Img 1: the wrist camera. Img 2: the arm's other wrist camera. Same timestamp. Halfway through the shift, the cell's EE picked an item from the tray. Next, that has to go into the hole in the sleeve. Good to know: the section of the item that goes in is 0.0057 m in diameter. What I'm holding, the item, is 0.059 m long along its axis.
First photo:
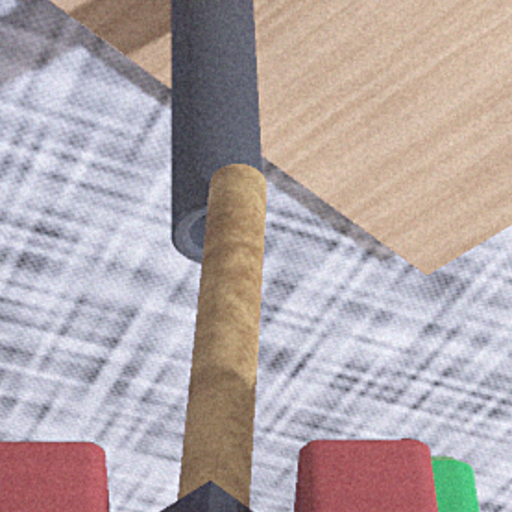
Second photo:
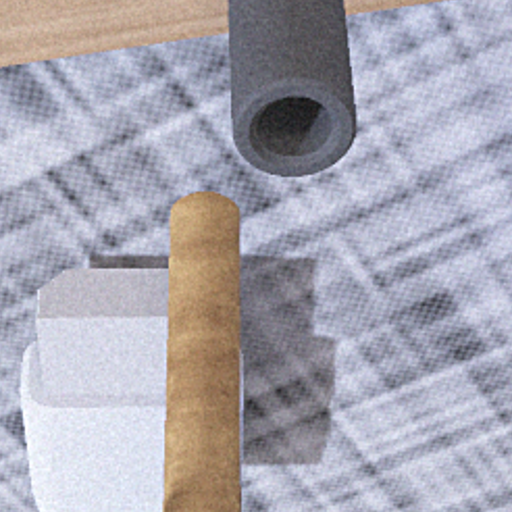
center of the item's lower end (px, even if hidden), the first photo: (238, 182)
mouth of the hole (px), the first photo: (218, 237)
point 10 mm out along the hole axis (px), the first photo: (219, 311)
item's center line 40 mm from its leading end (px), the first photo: (214, 490)
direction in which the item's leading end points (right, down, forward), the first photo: [0.07, -0.65, 0.76]
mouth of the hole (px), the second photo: (294, 132)
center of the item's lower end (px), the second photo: (205, 207)
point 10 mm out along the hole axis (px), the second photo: (300, 217)
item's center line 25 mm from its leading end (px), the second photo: (202, 474)
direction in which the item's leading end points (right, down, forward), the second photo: [0.01, -0.85, 0.53]
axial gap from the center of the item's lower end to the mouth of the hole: 1 mm
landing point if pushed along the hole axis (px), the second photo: (205, 196)
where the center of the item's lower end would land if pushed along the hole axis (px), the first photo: (238, 172)

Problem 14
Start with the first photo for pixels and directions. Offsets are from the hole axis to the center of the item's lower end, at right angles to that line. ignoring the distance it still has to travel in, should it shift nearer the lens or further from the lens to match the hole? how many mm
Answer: further from the lens, 9 mm

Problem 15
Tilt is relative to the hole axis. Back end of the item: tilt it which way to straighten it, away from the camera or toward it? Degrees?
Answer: Away from the camera, 8°

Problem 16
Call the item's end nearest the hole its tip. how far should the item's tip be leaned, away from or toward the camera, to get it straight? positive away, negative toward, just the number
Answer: -8°

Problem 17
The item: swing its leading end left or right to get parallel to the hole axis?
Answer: left

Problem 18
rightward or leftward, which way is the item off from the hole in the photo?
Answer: rightward

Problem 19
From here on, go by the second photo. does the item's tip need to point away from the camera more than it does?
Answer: yes

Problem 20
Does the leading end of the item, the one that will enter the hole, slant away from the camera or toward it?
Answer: toward

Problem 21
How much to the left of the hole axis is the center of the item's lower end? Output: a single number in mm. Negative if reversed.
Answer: 7

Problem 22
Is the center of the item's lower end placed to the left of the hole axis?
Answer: yes
